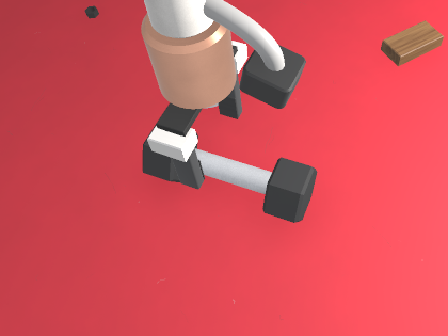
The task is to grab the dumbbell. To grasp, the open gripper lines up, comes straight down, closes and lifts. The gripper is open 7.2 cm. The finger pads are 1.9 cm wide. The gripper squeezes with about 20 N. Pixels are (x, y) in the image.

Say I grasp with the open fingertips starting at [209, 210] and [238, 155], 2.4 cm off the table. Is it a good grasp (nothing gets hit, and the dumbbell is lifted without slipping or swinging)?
Yes.
